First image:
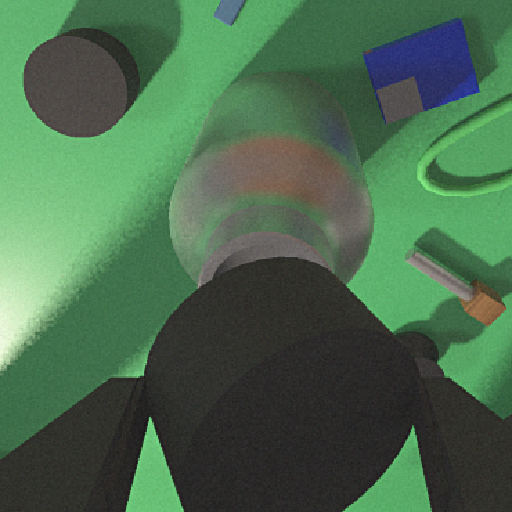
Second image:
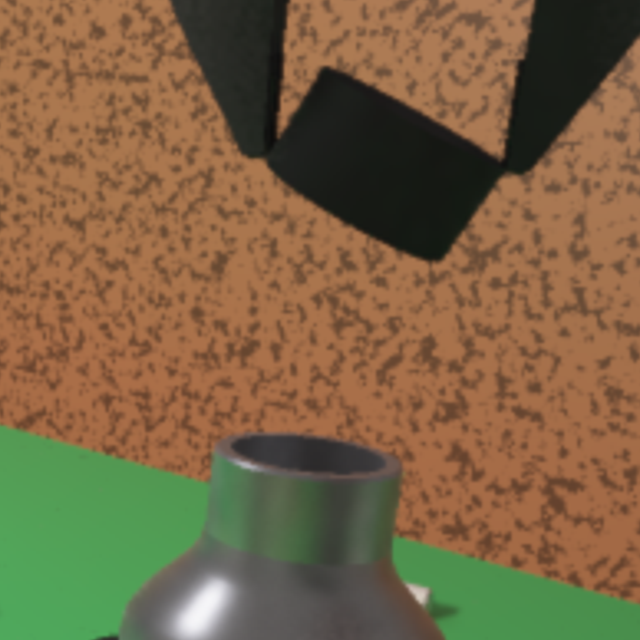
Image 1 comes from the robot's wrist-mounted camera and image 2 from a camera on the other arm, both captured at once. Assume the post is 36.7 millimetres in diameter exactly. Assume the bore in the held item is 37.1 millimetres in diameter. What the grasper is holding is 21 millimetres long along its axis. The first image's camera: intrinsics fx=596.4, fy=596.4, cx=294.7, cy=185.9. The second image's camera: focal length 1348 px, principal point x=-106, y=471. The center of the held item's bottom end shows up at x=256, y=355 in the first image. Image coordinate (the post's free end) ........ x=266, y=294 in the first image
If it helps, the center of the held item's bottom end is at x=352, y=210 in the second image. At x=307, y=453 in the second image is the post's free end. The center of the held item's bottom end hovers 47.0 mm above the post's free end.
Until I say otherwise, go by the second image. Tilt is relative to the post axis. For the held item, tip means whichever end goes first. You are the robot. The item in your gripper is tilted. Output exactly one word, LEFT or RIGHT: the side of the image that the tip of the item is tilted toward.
LEFT
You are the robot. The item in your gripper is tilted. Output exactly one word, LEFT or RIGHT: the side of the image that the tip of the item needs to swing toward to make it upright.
RIGHT
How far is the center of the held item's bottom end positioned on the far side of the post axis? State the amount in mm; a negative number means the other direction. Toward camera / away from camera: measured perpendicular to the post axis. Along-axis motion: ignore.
18
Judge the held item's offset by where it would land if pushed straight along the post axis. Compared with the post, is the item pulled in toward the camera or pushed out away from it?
Pushed out
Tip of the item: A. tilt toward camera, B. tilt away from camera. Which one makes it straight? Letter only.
A
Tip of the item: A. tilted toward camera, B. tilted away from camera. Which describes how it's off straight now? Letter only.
B
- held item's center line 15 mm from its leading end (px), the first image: x=293, y=414
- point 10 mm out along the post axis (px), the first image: x=265, y=317
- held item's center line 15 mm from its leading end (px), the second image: x=396, y=144
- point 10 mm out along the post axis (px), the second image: x=314, y=404
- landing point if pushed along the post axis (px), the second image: x=321, y=435
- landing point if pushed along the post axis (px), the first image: x=266, y=233
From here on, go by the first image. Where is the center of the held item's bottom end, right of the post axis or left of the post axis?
left
